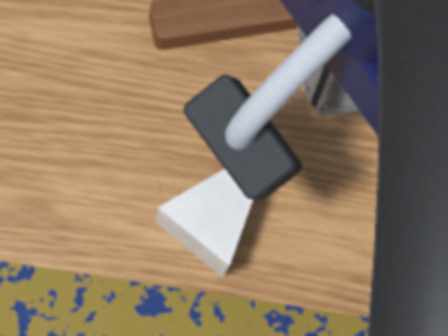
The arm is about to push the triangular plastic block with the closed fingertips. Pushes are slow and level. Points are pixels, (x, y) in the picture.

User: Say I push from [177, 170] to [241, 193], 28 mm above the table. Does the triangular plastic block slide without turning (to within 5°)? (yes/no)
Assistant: no

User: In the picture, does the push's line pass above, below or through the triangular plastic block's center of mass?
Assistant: Above it

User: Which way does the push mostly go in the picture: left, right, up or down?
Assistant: right
